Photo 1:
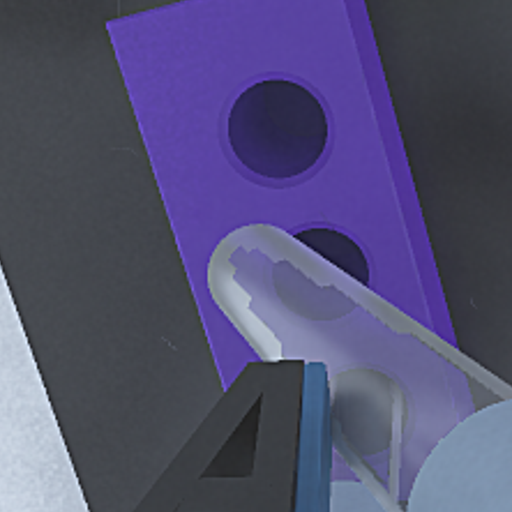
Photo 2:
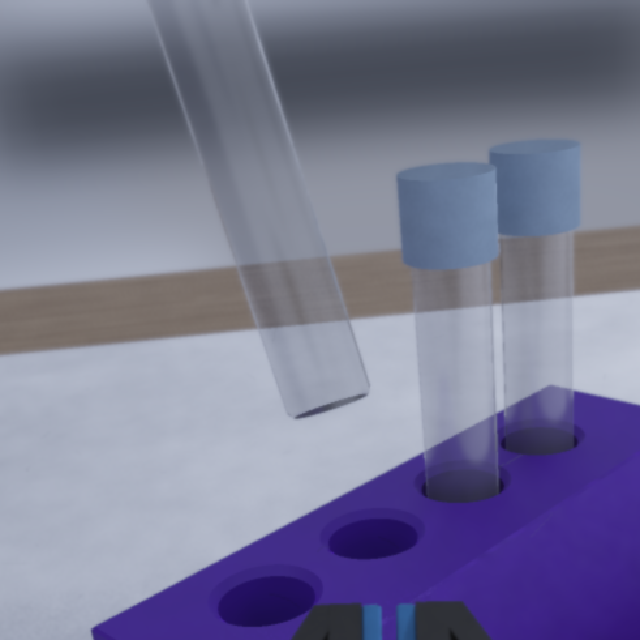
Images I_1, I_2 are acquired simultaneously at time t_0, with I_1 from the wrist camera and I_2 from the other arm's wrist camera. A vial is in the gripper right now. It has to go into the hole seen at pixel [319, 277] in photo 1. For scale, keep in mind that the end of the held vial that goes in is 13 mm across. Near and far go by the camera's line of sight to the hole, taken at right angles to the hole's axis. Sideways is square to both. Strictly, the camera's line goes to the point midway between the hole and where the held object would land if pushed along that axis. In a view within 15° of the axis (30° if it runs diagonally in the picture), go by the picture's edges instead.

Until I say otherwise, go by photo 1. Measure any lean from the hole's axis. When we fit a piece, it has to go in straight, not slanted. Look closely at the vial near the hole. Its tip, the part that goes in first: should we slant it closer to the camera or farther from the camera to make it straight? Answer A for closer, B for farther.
A
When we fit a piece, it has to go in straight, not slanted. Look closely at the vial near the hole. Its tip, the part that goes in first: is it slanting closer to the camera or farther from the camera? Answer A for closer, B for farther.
B
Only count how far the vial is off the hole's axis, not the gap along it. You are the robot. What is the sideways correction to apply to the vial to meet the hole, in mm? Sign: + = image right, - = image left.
+8.5 mm
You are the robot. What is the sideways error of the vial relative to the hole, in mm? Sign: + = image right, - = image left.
-8.5 mm
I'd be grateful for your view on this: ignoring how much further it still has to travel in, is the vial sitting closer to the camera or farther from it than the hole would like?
closer
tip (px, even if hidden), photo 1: (256, 272)
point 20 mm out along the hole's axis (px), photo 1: (307, 316)
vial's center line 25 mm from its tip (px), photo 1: (302, 314)
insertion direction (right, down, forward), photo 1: [0.00, -0.24, 0.97]
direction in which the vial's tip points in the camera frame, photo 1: [-0.34, -0.16, 0.93]
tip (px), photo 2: (330, 406)
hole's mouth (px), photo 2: (372, 532)
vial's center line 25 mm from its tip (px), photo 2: (275, 238)
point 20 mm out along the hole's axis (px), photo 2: (361, 421)
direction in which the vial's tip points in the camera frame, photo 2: [0.31, 0.93, 0.19]
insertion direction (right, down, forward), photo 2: [0.08, 0.89, 0.45]
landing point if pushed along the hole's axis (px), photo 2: (348, 562)
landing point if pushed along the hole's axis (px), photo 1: (279, 226)
